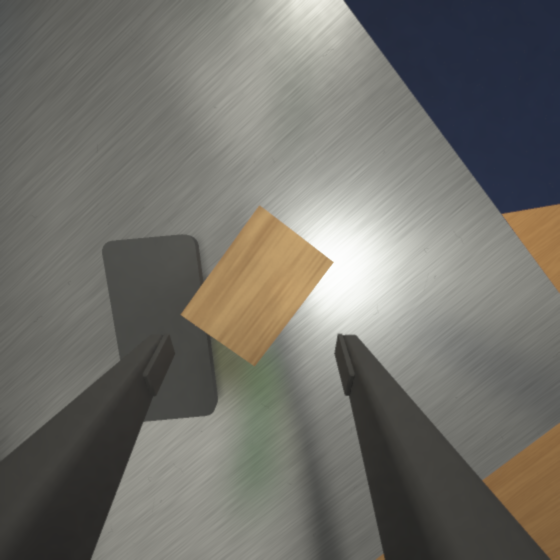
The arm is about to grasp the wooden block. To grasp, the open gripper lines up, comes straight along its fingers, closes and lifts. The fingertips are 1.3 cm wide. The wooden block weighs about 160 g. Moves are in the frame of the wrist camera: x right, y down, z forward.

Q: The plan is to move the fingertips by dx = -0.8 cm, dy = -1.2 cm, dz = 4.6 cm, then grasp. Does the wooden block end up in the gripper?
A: Yes
